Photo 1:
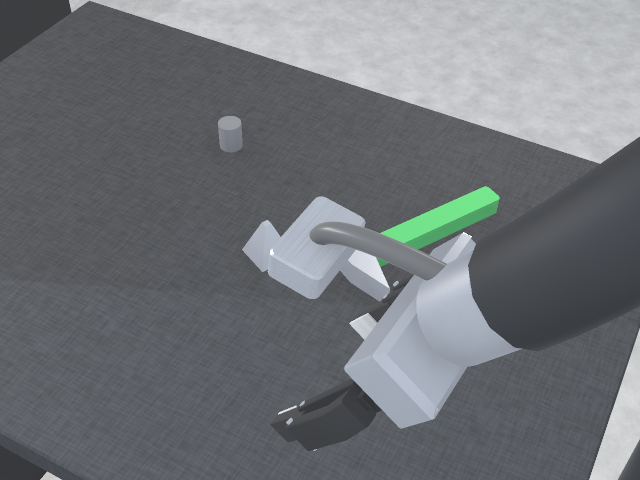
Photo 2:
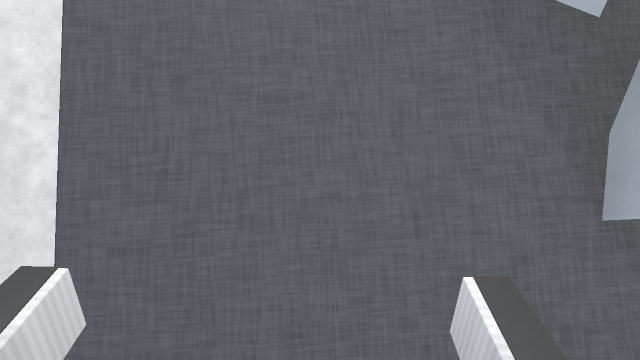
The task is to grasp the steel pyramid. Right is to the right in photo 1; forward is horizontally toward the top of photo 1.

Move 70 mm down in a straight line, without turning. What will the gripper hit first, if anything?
Nothing
